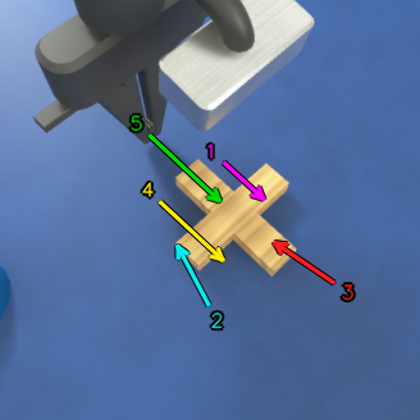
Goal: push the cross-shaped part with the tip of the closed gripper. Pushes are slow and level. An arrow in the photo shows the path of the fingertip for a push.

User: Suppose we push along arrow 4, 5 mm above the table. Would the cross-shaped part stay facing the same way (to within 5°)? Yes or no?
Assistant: No
